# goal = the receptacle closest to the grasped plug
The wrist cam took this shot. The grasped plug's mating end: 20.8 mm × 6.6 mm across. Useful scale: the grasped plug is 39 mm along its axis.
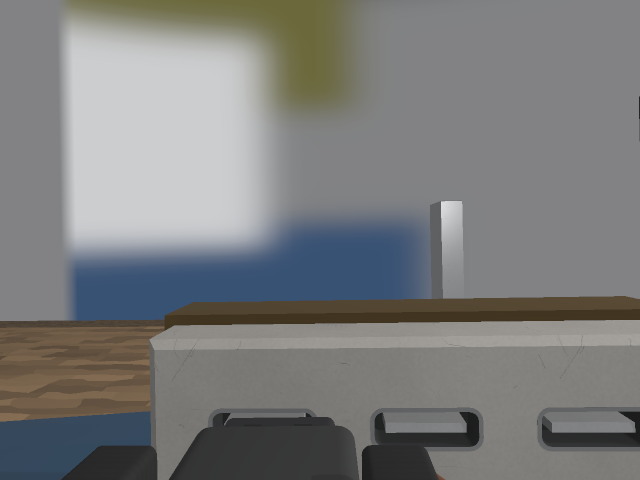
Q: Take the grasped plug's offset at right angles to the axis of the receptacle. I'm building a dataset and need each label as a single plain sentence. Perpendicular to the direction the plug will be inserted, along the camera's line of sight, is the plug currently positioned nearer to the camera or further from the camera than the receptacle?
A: It is positioned nearer to the camera.
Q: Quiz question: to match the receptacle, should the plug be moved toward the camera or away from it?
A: Away from it
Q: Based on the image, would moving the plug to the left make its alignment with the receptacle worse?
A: No
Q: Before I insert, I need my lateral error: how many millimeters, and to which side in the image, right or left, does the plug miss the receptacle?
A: 3.6 mm, right
